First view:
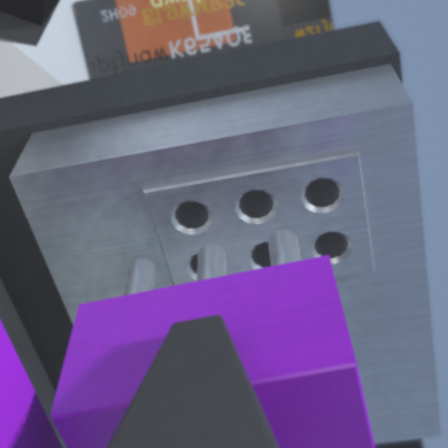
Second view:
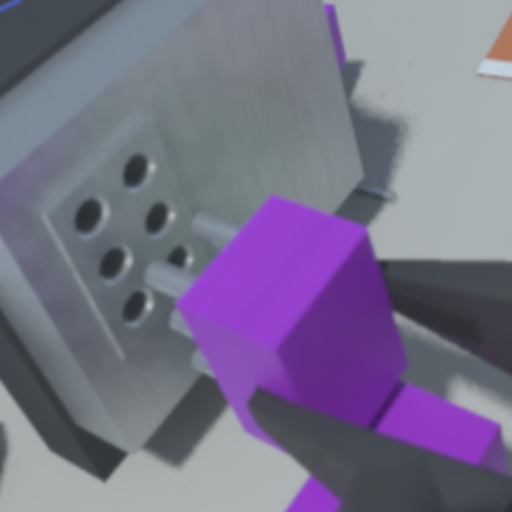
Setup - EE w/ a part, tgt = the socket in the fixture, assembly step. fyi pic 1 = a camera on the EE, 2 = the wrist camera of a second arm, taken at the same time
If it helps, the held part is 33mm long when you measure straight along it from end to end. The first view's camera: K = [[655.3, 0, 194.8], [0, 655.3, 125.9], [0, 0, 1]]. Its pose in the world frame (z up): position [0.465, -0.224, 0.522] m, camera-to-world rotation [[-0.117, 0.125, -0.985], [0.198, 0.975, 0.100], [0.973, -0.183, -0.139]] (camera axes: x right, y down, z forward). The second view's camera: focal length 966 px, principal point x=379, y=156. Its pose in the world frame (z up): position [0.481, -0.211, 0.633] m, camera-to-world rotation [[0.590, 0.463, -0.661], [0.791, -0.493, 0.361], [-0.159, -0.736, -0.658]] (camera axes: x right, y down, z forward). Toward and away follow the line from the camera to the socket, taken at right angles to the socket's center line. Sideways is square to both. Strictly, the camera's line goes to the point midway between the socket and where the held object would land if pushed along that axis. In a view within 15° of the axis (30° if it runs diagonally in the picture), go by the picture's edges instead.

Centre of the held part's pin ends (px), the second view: x=200, y=292
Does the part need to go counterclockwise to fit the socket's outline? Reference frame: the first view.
No
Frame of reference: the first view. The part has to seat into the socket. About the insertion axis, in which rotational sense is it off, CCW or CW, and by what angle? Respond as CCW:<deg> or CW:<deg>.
CCW:2.0
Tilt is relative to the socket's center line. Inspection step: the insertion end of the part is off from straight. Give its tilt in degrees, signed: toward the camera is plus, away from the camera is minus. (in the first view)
-1.6°
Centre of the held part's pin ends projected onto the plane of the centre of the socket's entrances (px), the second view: x=150, y=271
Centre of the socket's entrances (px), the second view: x=138, y=241
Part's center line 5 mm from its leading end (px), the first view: x=220, y=304
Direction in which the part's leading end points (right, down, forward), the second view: [-0.82, -0.25, 0.51]
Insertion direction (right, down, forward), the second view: [-0.84, -0.25, 0.48]
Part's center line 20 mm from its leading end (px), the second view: x=287, y=329
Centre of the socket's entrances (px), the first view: x=262, y=232
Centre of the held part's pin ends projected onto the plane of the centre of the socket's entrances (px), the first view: x=220, y=238
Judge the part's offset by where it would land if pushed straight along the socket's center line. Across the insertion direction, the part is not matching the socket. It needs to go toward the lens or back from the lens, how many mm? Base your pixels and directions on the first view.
Toward the lens, 1.0 mm.
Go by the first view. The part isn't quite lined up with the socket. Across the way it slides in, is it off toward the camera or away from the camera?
away
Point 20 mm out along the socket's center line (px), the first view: x=269, y=311
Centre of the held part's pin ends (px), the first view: x=220, y=283
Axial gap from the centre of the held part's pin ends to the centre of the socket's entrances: 12.3 mm
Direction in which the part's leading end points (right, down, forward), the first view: [0.02, -0.45, 0.89]
